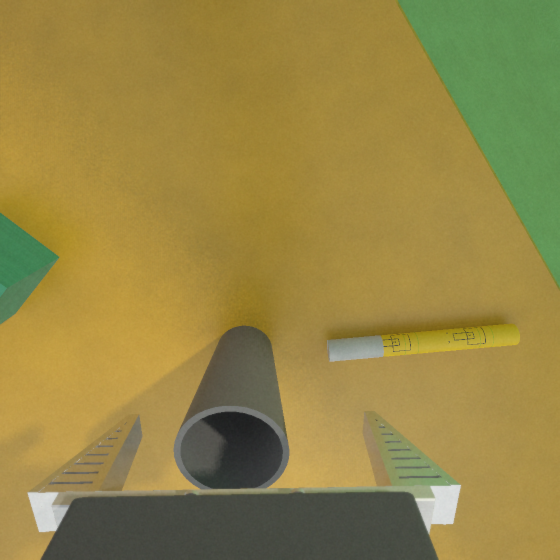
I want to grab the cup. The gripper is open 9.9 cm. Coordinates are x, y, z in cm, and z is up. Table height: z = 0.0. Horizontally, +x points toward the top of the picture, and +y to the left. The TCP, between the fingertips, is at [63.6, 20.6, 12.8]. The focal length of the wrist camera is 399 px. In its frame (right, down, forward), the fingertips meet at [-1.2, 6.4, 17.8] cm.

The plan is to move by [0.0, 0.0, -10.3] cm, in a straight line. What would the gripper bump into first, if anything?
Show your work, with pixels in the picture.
Path of the gripper's tip: [252, 423] to [259, 321]
Height above the table: 12.8 cm to 2.5 cm
After 6.6 cm, the body of the gripper hits the cup at [235, 408].
Answer: The cup

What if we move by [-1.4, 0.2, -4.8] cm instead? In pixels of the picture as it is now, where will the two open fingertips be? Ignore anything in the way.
[166, 386] and [340, 383]

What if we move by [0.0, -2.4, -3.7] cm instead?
[207, 377] and [393, 374]
